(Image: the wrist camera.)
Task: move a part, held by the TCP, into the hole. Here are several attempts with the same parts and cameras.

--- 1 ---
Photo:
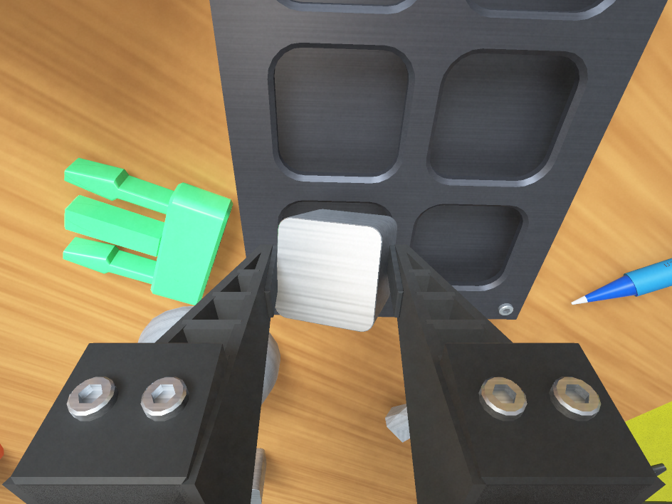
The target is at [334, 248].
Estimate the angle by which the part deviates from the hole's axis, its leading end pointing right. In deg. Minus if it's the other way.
+16
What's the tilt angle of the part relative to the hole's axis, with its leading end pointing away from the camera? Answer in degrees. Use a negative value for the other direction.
+28
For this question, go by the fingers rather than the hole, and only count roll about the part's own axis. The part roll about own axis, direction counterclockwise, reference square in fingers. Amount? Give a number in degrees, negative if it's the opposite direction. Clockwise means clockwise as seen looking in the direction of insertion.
-4
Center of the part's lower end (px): [350, 255]
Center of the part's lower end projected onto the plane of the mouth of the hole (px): [349, 229]
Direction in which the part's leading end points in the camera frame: [0.29, -0.19, 0.94]

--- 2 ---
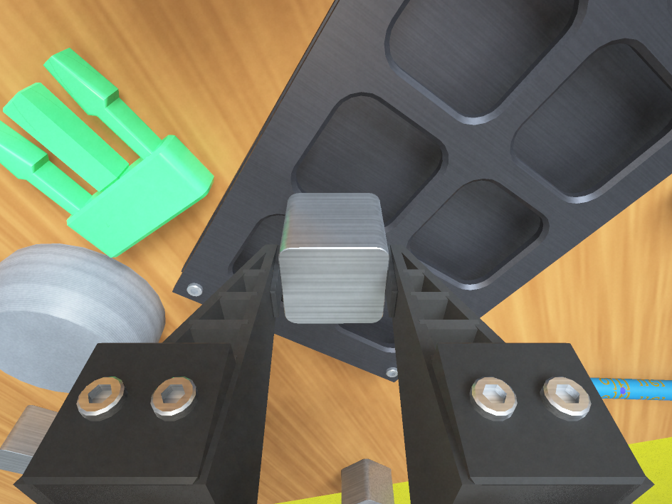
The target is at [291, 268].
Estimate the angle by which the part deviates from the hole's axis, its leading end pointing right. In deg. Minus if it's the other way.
0
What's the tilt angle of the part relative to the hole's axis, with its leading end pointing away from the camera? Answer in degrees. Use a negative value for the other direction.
0
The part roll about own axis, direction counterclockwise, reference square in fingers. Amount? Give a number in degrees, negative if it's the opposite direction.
0
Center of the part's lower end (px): [333, 230]
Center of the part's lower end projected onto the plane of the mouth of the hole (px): [333, 217]
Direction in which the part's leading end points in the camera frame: [0.00, -0.63, 0.77]

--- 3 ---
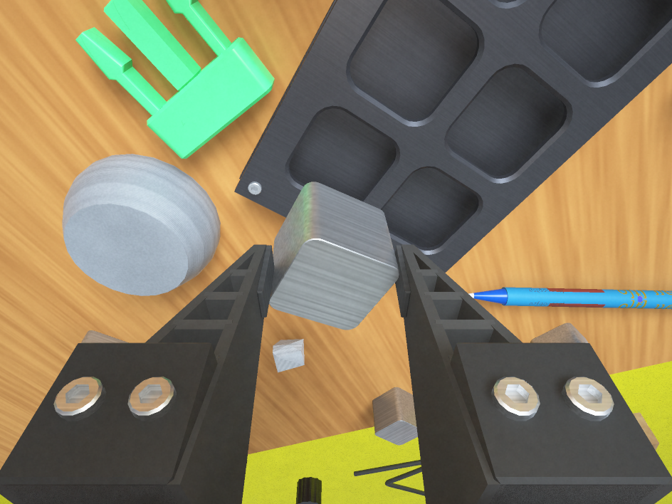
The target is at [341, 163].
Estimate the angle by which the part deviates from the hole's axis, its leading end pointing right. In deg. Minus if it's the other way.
-3
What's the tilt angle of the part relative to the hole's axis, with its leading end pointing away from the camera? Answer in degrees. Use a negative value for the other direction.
-2
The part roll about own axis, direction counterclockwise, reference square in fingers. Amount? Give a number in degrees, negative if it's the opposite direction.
-28
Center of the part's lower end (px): [328, 229]
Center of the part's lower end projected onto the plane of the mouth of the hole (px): [329, 159]
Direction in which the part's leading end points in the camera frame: [-0.05, -0.66, 0.75]

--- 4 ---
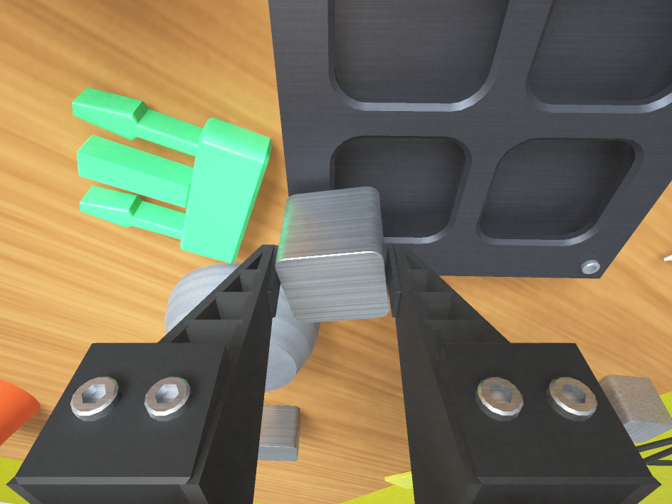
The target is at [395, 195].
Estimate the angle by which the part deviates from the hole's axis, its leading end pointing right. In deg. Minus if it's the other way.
0
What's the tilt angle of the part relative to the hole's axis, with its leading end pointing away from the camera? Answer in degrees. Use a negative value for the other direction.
0
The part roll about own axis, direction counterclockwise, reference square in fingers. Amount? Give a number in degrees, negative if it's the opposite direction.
+9
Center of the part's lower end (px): [337, 225]
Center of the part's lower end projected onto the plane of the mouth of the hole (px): [337, 218]
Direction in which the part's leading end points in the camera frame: [0.03, -0.72, 0.69]

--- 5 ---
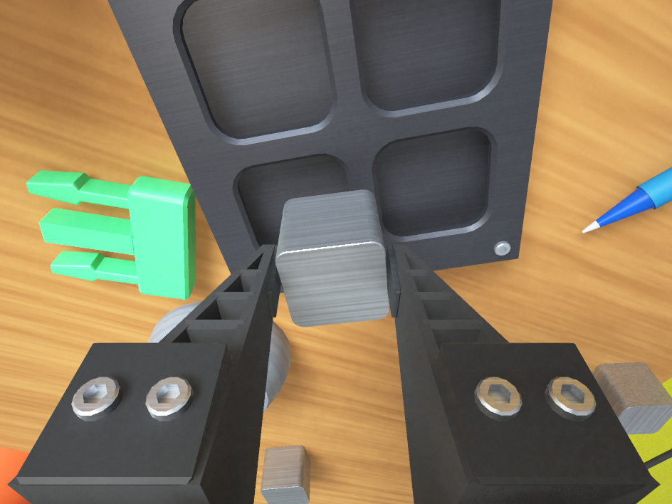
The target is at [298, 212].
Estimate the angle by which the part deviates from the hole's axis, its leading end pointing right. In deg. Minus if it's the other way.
0
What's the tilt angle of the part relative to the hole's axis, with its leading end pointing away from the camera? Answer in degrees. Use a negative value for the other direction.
0
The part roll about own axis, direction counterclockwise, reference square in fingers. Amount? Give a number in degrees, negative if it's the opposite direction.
+8
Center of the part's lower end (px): [333, 231]
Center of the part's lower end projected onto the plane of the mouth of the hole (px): [333, 207]
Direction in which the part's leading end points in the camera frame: [-0.02, -0.62, 0.79]

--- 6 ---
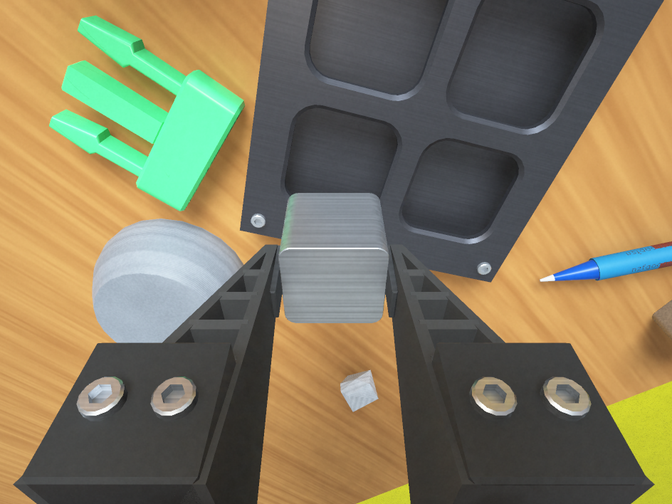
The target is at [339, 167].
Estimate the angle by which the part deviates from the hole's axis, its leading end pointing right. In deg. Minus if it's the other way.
-1
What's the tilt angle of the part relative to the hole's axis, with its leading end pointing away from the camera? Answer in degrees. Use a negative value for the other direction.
-4
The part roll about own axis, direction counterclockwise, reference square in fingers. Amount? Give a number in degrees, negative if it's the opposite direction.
0
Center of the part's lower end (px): [333, 230]
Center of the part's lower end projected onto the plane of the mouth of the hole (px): [335, 188]
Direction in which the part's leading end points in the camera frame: [0.00, -0.63, 0.77]

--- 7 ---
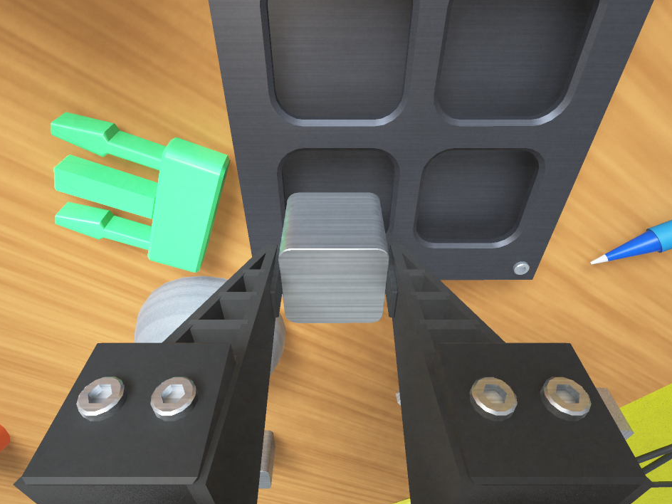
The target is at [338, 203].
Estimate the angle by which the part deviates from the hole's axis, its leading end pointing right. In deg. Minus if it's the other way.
0
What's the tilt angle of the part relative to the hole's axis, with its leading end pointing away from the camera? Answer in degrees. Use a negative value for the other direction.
0
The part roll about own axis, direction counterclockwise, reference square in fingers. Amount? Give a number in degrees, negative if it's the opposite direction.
0
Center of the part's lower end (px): [333, 230]
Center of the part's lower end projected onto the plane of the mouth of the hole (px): [333, 206]
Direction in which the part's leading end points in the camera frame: [0.00, -0.64, 0.76]

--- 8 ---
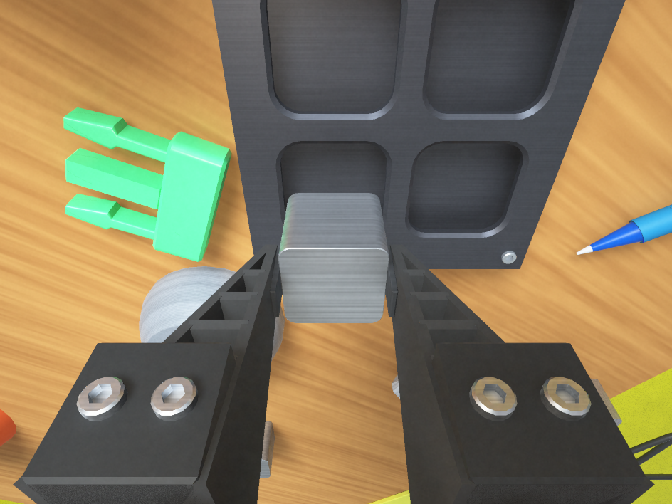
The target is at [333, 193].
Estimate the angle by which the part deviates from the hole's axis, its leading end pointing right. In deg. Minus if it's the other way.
0
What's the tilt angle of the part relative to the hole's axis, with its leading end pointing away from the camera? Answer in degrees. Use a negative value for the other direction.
0
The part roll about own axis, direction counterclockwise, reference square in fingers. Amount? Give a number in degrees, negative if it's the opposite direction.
0
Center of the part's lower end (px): [333, 230]
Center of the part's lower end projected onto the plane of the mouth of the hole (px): [333, 193]
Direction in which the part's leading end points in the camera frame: [0.00, -0.63, 0.77]
